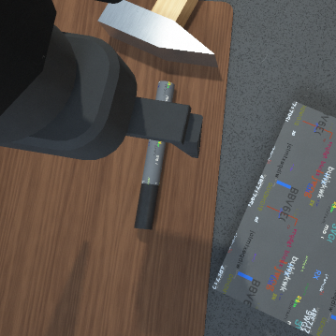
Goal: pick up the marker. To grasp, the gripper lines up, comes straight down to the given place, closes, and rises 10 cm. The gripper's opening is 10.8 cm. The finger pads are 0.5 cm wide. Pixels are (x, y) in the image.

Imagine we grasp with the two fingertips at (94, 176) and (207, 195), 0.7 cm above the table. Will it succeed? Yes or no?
Yes
